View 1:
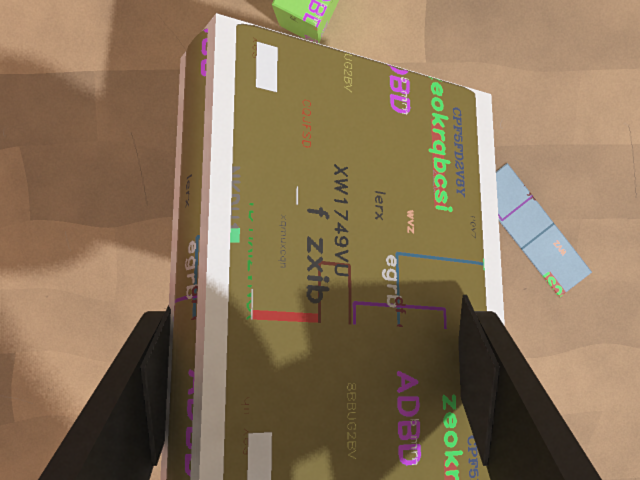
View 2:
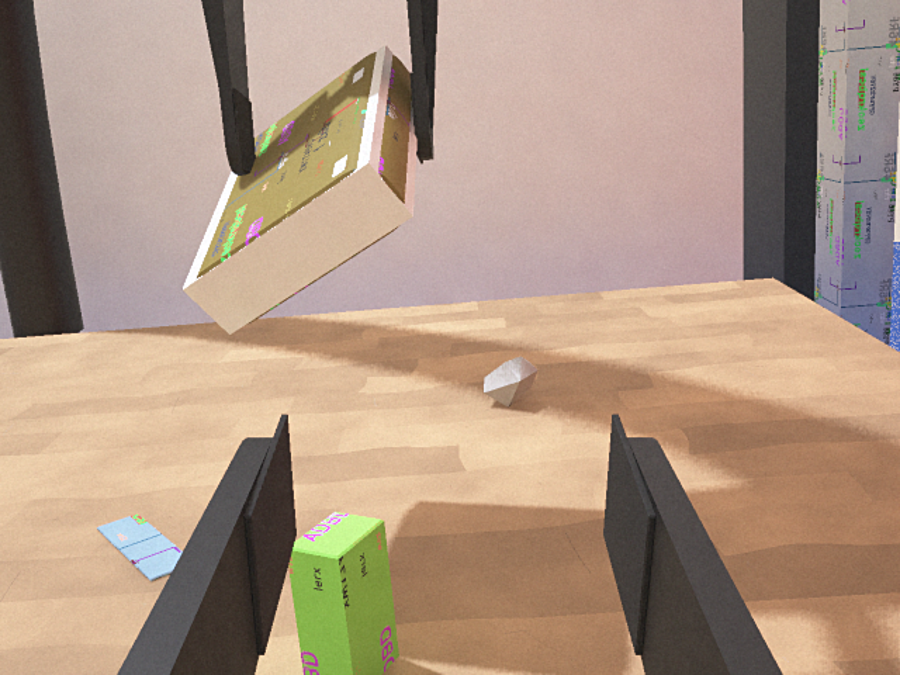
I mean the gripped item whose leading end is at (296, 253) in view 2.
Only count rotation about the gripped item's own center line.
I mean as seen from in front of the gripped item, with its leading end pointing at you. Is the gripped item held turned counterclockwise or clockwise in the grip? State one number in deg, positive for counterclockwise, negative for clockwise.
+30
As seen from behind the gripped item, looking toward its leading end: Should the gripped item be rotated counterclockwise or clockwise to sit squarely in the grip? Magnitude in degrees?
counterclockwise, 30 deg
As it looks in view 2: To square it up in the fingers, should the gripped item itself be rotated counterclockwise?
no
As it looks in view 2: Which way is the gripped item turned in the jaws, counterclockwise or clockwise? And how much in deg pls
counterclockwise, 30 deg
